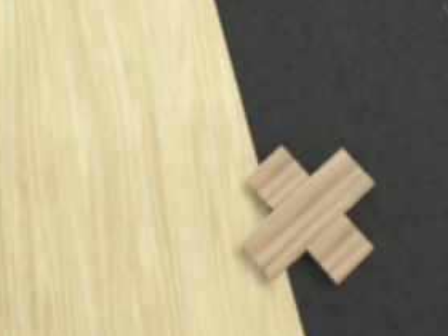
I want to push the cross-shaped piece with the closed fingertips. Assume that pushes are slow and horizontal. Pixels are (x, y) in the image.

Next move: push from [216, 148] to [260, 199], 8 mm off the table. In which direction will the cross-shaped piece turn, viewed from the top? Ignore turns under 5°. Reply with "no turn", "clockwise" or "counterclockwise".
counterclockwise
